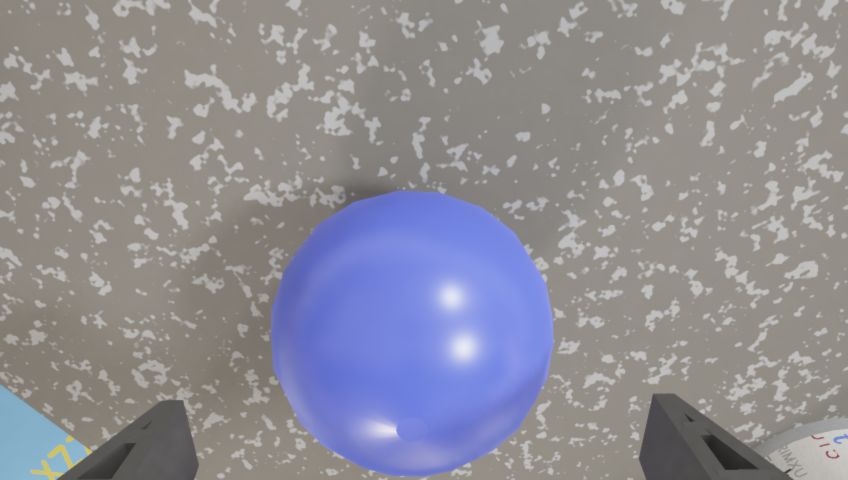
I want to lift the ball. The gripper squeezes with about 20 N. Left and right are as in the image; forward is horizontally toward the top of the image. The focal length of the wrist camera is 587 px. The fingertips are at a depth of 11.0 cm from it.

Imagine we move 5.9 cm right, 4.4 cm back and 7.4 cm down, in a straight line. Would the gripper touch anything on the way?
Yes
